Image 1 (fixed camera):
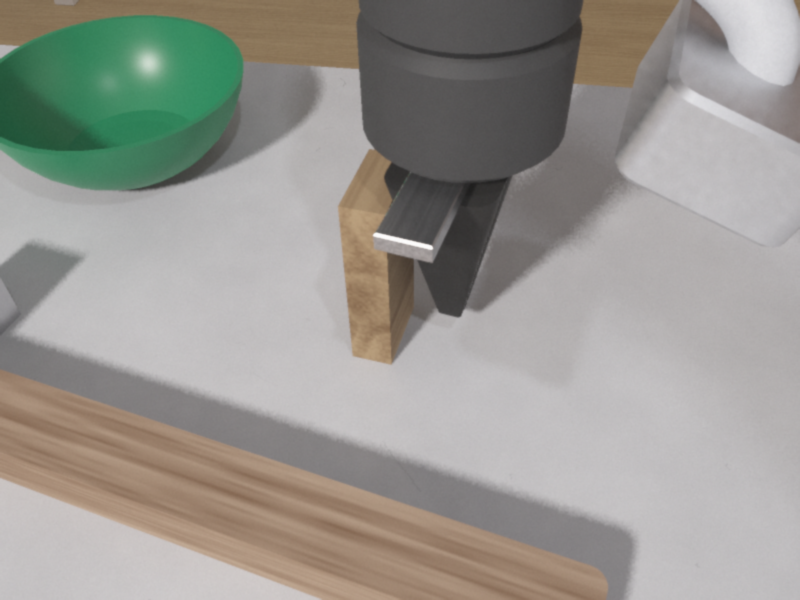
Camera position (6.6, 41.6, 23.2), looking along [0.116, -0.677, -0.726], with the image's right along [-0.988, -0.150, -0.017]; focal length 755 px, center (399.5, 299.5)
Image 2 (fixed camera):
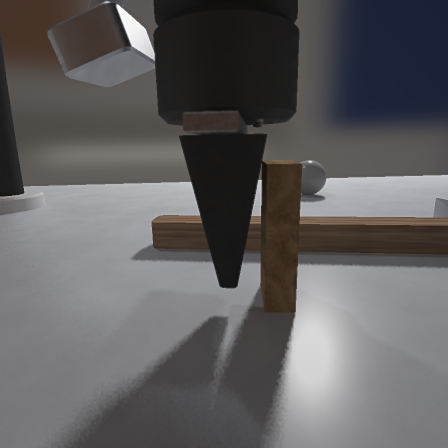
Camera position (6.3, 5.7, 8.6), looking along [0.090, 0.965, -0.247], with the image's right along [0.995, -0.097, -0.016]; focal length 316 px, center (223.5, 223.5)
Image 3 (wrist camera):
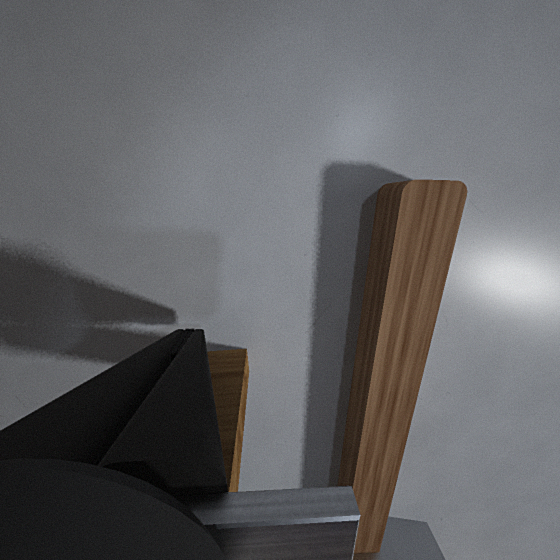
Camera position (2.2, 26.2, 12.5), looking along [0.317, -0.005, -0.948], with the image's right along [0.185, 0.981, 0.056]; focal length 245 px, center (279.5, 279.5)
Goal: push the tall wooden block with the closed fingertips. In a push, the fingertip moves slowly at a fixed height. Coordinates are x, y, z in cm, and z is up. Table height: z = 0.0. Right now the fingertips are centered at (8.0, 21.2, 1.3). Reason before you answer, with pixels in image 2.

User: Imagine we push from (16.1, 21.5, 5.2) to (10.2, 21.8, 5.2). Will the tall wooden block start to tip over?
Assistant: Center of mass: (278, 233)
Path: (376, 205) to (268, 208)
The push is 5.2 cm up, and the edge of the base is 0.8 cm past the center of mass.
Tipping takes table friction over about 0.2, and most tables have more.
Answer: Yes
